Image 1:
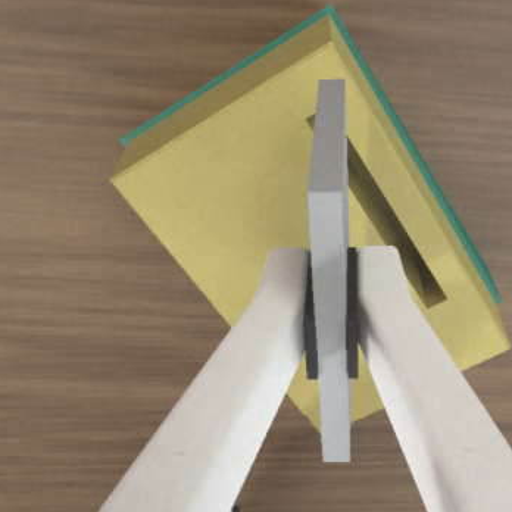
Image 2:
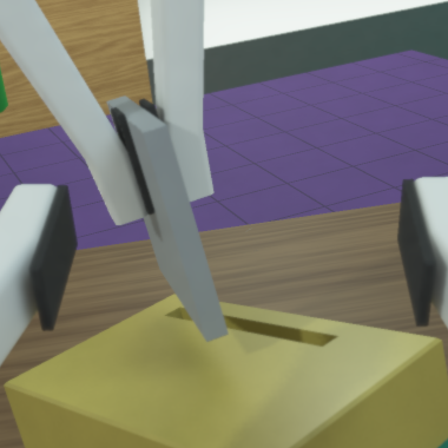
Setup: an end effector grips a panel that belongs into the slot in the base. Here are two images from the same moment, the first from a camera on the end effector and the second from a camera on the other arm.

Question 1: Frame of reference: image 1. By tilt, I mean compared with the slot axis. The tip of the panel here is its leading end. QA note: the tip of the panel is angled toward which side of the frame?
Right

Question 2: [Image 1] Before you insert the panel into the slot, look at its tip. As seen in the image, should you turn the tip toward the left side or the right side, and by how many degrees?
The left side, 3 degrees

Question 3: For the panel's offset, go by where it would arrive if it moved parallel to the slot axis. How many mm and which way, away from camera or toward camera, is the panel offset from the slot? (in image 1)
9.0 mm toward the camera.

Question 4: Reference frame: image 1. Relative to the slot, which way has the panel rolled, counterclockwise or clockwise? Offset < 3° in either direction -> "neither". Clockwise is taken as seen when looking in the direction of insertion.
Clockwise

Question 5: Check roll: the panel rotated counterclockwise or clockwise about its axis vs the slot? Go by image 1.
Clockwise

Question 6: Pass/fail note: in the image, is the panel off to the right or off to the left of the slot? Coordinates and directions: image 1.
Off to the left

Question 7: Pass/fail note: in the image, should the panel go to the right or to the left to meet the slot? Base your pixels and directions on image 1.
To the right

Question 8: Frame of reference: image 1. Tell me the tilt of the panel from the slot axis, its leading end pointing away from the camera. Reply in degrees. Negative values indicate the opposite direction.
-1

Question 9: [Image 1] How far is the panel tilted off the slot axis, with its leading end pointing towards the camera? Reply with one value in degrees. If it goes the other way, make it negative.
1
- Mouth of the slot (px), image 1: [381, 215]
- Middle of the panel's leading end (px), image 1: [336, 208]
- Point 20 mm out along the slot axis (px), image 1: [387, 250]
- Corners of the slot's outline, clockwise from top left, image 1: [305, 119], [328, 105], [448, 299], [427, 309]
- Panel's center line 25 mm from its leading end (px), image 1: [334, 257]
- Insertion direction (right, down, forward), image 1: [-0.03, -0.58, 0.82]
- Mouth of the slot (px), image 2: [243, 324]
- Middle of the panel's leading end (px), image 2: [190, 298]
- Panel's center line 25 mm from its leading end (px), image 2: [167, 222]
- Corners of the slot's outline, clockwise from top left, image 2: [164, 315], [179, 307], [338, 336], [322, 346]
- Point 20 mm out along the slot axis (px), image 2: [229, 263]
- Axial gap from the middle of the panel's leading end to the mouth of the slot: 10.2 mm
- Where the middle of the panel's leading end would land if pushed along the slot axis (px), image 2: [198, 329]
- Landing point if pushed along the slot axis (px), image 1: [335, 191]

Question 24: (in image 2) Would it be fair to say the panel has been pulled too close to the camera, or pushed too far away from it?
pushed
